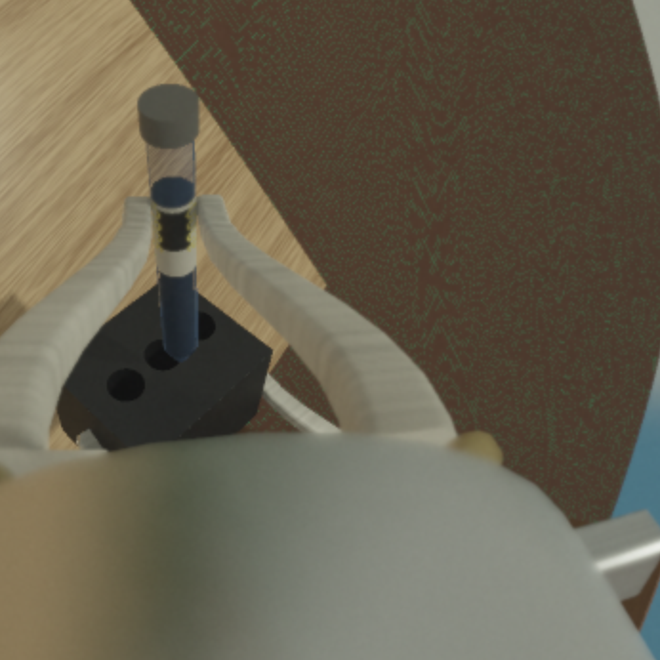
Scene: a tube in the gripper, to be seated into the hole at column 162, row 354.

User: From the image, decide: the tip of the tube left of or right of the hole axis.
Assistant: right
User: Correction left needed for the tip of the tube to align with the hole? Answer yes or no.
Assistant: yes
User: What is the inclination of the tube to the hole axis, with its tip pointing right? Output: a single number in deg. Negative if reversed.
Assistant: 3
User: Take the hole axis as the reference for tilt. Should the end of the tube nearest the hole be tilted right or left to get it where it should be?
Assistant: left
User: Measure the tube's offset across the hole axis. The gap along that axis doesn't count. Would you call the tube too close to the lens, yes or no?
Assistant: Yes
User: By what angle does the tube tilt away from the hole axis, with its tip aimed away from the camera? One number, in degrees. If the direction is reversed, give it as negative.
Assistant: 2
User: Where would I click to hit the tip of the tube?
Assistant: (181,358)
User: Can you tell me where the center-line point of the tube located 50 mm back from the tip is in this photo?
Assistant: (176,261)
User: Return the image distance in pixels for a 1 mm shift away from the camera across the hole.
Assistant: 2.5
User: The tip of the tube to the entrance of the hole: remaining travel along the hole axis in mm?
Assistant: 11.6 mm
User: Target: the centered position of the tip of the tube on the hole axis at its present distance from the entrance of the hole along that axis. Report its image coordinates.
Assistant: (163,335)
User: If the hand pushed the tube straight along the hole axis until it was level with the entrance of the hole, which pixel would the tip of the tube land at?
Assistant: (180,377)
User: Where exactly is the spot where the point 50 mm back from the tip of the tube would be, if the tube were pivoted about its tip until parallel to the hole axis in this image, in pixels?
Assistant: (186,256)
